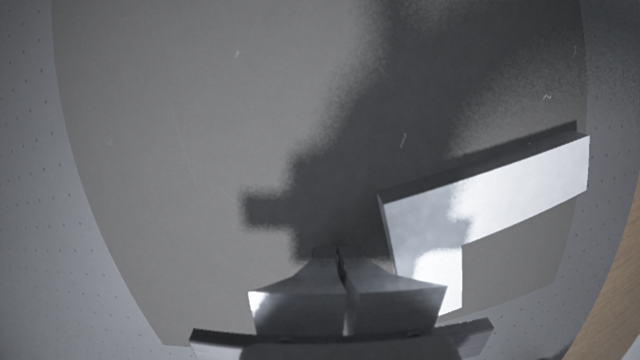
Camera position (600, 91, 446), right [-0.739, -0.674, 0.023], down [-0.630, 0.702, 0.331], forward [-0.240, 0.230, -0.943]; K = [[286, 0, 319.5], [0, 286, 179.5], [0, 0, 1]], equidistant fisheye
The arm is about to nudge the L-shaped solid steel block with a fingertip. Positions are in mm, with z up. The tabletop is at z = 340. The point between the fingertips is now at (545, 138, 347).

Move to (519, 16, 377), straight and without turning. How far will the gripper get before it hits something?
About 12 mm

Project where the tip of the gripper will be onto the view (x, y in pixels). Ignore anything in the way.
(607, 115)

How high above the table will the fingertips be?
37 mm
